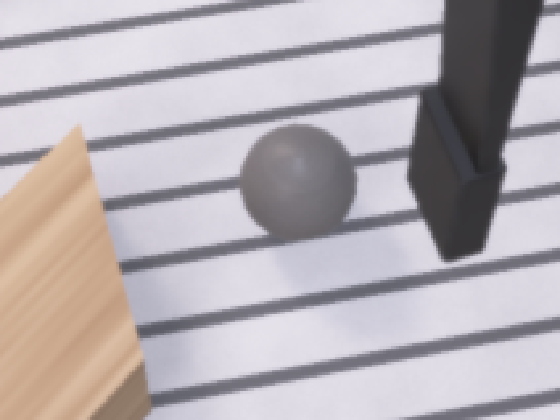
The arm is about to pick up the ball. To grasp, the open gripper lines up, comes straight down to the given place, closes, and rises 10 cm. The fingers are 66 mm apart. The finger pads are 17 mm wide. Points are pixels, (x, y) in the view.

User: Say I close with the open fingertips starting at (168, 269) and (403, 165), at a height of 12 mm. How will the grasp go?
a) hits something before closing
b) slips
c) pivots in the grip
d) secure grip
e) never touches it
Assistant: d
